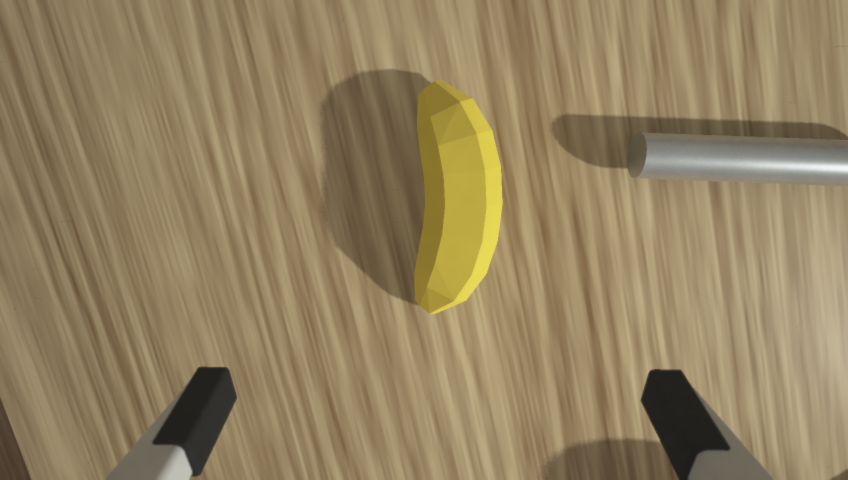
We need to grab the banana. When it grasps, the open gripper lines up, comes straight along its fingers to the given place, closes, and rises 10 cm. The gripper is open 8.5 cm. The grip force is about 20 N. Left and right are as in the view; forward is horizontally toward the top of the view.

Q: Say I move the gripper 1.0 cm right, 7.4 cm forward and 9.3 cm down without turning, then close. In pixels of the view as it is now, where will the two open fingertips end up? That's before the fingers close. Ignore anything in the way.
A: (352, 89) and (577, 87)

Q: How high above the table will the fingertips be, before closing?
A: 2.9 cm

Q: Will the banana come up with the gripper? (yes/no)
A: no

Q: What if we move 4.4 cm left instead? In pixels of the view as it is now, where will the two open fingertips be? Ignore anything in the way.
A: (30, 379) and (430, 382)

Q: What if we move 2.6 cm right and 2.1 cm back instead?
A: (357, 473) and (758, 478)

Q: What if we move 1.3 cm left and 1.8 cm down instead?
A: (214, 349) and (559, 351)

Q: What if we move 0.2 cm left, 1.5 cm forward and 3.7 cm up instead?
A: (92, 404) and (769, 409)
